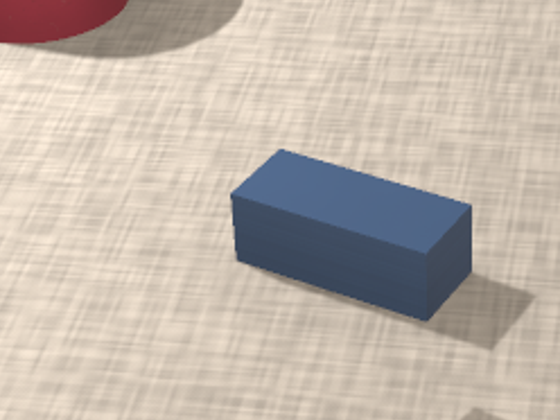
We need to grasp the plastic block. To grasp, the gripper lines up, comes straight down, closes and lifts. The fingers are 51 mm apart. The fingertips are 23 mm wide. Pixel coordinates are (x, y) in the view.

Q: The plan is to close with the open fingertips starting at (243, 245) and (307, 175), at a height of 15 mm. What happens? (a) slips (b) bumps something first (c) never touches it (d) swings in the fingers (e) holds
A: e
